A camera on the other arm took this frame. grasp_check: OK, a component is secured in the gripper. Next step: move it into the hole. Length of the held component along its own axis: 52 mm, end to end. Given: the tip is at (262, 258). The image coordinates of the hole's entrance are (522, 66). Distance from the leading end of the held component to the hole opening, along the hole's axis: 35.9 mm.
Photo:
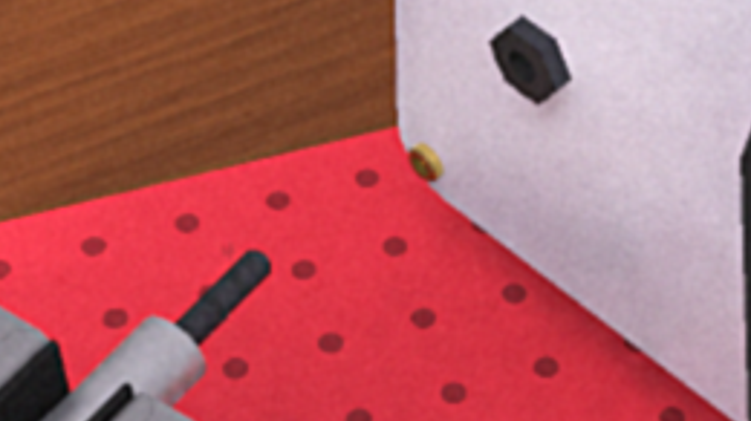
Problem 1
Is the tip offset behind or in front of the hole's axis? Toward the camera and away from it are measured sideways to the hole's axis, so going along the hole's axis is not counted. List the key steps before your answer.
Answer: Tip at (262, 258), hole at (522, 66)
Gap along the axis ≈ 35.9 mm
Pushed straight in, it lands at (500, 80)
Its miss has a component of 25.2 px away from the viewer
Scale that way ≈ 4.45 px/mm
Offset = 25.2 / 4.45 = 5.7 mm
So: Behind
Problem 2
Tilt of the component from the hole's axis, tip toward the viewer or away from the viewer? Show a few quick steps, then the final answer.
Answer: If it were straight, the component would be seen about 68° from end-on
It's seen about 63° from end-on
Its back end leans 68 - 63 = 5° toward the viewer, so its tip points away from the viewer
So: Away
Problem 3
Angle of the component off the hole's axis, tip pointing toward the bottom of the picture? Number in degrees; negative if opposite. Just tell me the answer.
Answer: -8
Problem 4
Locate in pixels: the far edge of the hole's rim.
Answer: (514, 72)
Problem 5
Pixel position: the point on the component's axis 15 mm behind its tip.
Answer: (168, 353)
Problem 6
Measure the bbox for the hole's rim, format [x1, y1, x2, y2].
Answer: [508, 50, 536, 82]
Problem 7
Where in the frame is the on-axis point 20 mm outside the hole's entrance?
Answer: (391, 164)
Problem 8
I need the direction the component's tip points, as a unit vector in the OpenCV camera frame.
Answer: [0.54, -0.61, 0.59]
